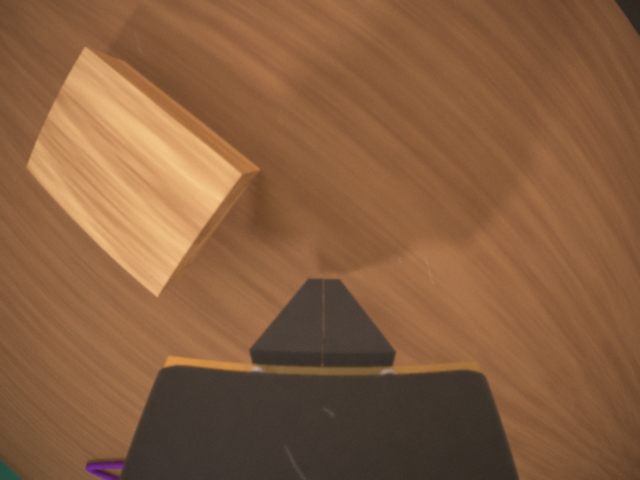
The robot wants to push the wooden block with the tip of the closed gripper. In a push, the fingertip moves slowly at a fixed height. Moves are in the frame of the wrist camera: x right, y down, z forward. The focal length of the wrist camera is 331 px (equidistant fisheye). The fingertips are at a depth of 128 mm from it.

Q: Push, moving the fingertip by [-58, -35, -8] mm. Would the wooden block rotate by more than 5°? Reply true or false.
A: false
